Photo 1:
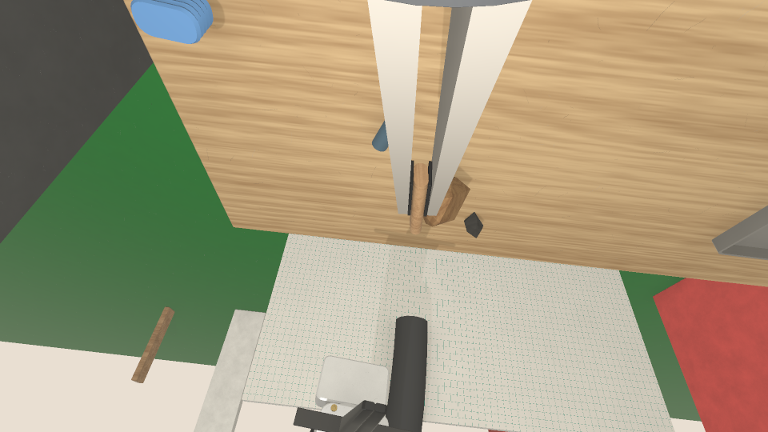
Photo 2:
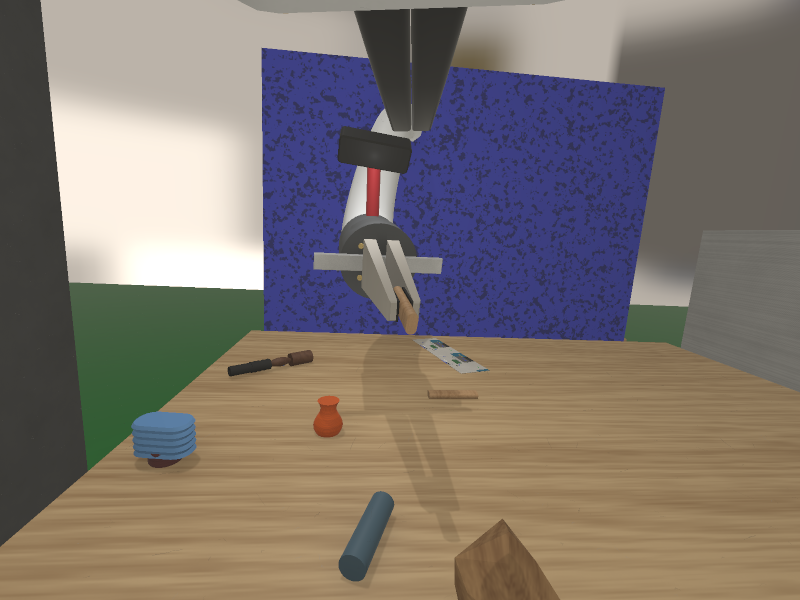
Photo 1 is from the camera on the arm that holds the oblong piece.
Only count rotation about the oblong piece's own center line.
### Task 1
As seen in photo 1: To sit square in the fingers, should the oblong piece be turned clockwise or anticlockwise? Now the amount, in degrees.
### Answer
Clockwise, 4°
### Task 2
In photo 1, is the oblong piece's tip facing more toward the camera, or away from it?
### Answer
Away
